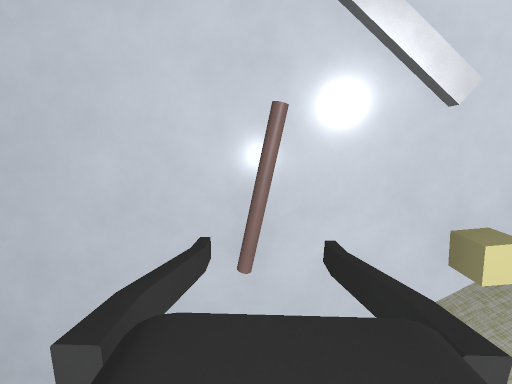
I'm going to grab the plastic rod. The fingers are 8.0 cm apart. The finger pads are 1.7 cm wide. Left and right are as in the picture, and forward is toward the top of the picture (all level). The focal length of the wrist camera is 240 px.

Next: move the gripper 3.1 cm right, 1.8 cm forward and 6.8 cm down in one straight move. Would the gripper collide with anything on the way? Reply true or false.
false
